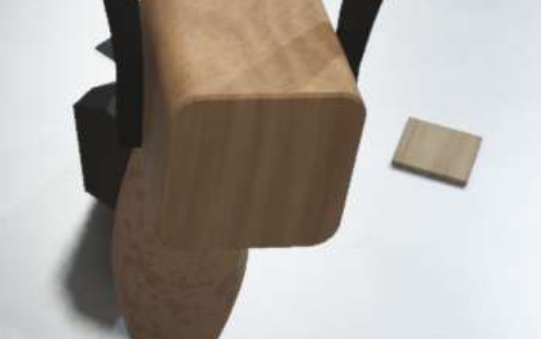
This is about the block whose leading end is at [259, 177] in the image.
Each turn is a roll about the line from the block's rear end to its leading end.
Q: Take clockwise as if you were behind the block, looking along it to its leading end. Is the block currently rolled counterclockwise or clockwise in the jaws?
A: Counterclockwise
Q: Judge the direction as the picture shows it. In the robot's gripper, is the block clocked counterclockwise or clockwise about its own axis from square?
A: Clockwise
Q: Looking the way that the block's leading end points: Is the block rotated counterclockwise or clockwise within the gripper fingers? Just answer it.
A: Counterclockwise
